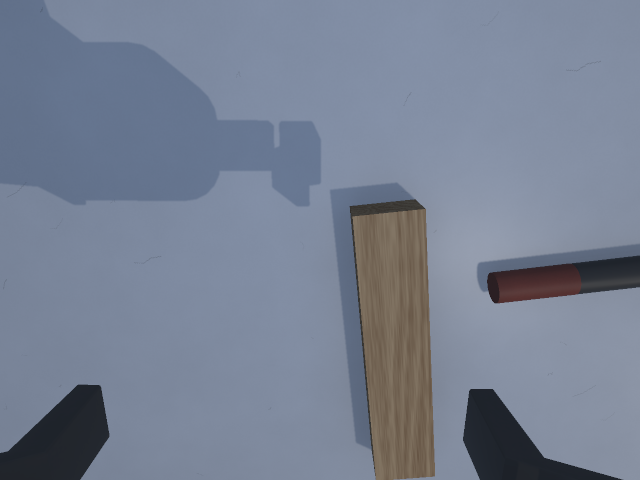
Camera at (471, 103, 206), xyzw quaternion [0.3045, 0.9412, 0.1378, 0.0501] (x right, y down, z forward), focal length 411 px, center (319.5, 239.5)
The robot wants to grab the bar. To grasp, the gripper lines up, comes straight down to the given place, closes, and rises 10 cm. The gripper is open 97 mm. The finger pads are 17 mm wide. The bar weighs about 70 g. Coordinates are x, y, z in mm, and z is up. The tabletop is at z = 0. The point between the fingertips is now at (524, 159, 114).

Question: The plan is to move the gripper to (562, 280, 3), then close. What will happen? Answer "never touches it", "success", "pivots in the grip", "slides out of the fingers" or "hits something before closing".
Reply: success

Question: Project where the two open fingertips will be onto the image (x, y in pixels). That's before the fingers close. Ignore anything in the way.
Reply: (292, 452) and (451, 454)

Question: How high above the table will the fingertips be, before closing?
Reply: 3 mm
